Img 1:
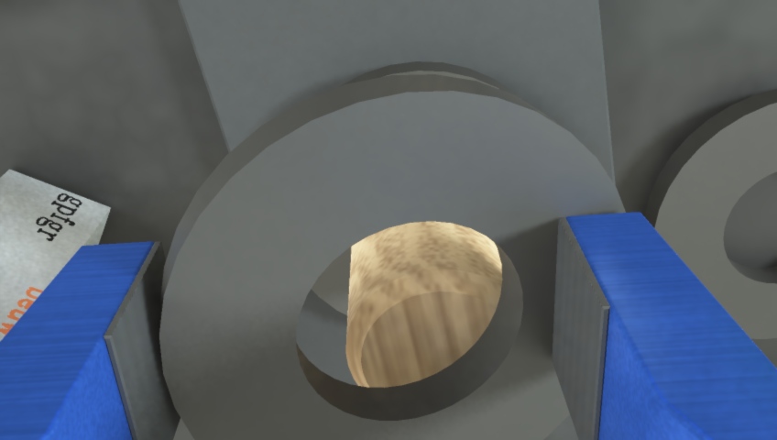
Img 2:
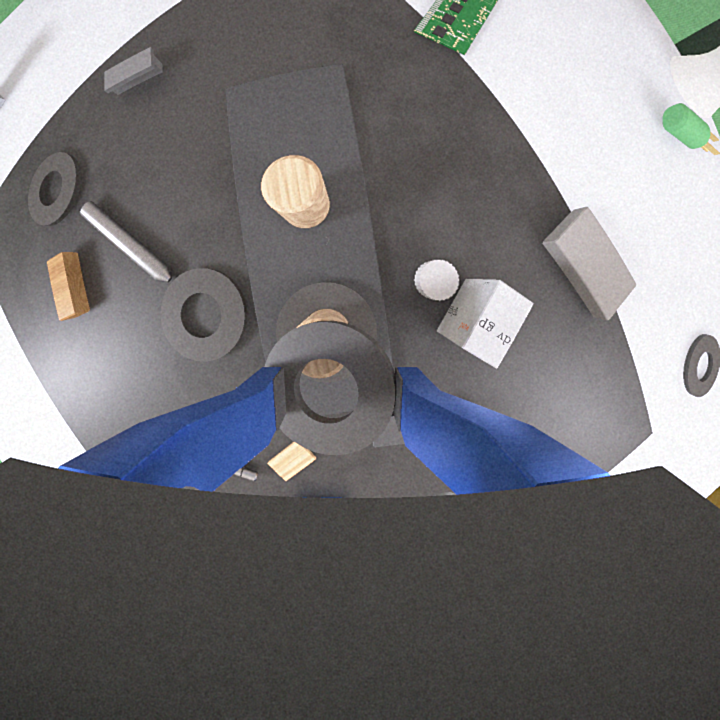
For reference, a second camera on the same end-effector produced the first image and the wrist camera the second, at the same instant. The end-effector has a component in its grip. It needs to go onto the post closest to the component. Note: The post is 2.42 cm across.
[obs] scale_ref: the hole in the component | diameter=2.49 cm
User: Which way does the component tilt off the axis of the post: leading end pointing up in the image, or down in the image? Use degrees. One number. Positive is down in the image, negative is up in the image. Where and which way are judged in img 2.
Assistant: 1
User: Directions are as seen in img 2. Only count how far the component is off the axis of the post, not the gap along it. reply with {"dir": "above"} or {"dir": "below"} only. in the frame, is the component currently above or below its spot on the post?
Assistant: {"dir": "below"}
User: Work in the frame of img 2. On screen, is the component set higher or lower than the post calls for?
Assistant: lower
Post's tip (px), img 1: [440, 358]
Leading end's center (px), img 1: [398, 297]
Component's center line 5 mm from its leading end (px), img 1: [410, 322]
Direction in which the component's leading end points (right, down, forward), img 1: [-0.25, -0.43, 0.87]
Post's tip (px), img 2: [318, 349]
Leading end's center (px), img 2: [329, 387]
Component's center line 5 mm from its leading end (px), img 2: [326, 391]
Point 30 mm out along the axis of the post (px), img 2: [309, 368]
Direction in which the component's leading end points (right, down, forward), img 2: [0.23, -0.22, 0.95]
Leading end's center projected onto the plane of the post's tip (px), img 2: [330, 383]
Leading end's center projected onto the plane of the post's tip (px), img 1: [397, 270]
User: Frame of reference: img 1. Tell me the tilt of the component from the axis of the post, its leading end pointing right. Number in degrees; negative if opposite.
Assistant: -14
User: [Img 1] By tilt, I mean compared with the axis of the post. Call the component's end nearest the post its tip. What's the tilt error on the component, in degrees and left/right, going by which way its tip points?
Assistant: 14° left
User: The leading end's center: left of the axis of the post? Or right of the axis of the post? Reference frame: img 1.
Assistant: Left
